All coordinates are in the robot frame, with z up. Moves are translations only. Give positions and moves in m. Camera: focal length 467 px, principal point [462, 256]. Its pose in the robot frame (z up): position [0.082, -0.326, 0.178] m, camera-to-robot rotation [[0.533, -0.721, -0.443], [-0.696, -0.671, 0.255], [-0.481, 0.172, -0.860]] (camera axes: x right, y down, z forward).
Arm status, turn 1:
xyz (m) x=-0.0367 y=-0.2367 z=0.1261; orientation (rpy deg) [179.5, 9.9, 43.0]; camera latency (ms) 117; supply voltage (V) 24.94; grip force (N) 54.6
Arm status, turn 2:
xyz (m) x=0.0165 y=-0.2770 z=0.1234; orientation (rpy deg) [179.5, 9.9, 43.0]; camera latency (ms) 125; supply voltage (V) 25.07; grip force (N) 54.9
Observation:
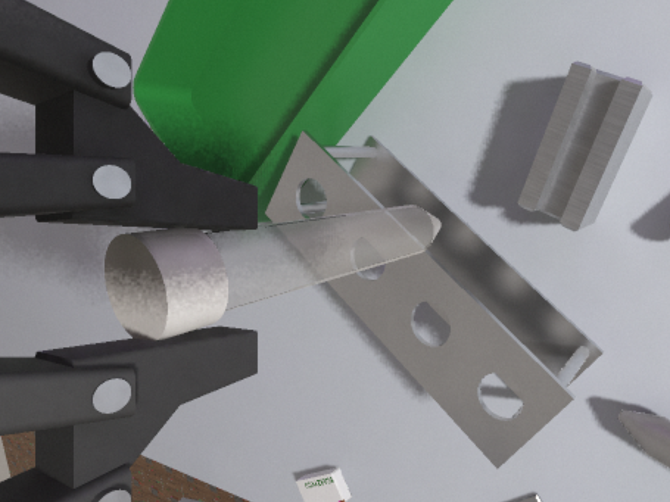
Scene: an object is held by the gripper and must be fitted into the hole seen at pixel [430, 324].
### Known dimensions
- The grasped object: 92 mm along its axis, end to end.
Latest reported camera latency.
125 ms

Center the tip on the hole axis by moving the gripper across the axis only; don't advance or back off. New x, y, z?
x=-0.0170 y=-0.2946 z=0.1234

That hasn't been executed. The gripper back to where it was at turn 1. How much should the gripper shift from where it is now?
x=-0.0532 y=0.0403 z=0.0027

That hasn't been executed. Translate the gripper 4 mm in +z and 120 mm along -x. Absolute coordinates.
x=-0.1035 y=-0.2770 z=0.1274
